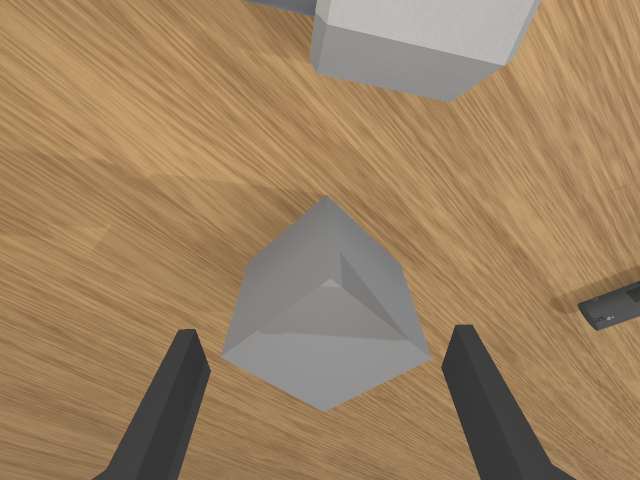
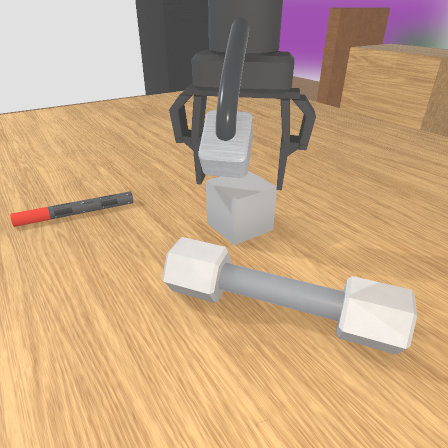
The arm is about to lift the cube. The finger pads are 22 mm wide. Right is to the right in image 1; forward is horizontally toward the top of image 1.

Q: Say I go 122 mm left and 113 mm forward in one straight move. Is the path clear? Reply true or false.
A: true
